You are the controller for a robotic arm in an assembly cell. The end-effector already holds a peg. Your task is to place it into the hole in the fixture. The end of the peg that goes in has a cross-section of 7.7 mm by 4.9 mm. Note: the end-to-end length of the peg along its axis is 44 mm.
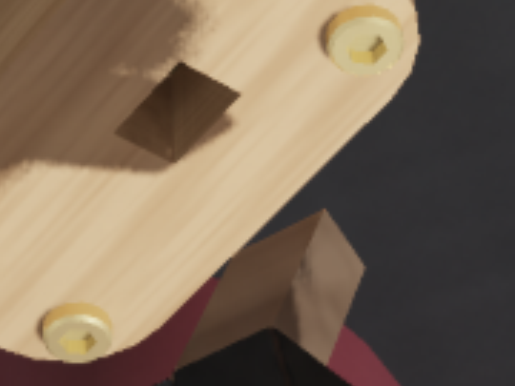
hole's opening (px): (177, 113)
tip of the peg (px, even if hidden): (300, 256)
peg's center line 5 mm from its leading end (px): (283, 294)
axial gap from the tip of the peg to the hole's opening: 15.4 mm
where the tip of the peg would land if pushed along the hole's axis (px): (281, 105)

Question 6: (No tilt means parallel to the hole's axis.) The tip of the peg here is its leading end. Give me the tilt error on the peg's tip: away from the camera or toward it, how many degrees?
Away from the camera, 17°

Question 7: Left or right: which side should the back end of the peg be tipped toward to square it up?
Right

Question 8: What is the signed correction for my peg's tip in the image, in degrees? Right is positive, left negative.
-17°

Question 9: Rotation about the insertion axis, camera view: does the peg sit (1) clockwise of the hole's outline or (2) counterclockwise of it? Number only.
1

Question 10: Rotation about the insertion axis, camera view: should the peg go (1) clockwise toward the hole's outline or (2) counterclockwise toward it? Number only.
2

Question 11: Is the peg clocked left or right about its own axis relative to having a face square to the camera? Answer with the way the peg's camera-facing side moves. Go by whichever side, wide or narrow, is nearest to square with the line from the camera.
right
